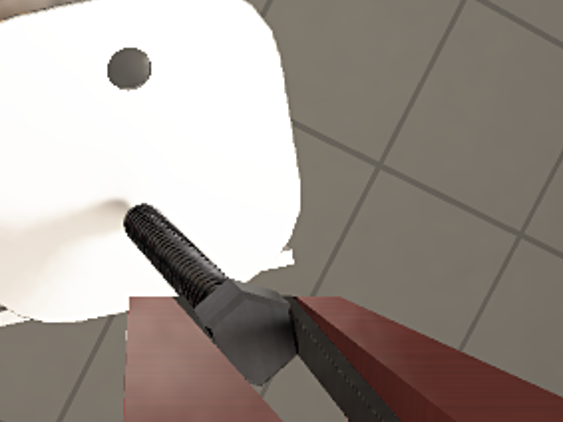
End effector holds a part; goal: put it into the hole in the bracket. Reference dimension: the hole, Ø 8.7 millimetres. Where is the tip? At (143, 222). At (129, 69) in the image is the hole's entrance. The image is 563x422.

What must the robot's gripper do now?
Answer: Tilt the part's back end 2 degrees to the left and 4 degrees toward the bottom of the picture, pivoting on its tip. Move the part 2.3 mm to the left and 28.2 mm toward the top of the picture. Then push it straight in.
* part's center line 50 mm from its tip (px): (243, 330)
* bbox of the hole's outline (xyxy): [106, 47, 151, 91]
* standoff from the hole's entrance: 7.3 mm
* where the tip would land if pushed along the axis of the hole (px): (134, 208)
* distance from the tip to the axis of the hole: 28.3 mm
